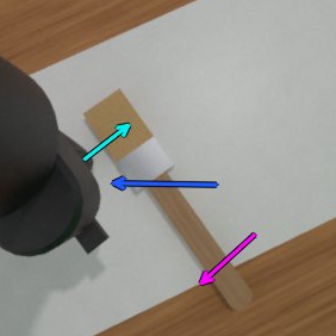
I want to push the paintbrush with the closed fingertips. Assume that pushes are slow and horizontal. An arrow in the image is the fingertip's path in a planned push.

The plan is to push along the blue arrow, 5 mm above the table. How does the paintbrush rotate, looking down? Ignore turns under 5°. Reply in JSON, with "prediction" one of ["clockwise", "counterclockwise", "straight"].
{"prediction": "straight"}
